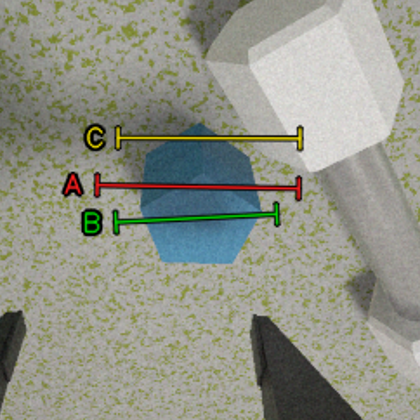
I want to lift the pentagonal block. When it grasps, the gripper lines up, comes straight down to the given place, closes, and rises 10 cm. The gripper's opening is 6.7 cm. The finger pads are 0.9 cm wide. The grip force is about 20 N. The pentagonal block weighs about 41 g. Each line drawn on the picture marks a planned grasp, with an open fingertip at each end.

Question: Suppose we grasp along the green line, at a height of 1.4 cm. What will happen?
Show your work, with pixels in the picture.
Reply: Open fingertips: (115, 222) and (276, 214)
Way in: clear.
The fingers overlap it by 2.3 cm from their tips.
Width at the pads: 3.1 cm
Once gripped, the pads press on it about 20° from head-on.
Weight: about 41 g
Center of mass: (198, 195), 1.6 cm horizontally from the middle of where it's gripped
The pads can hold that.
Answer: It's held firmly, and lifts cleanly.
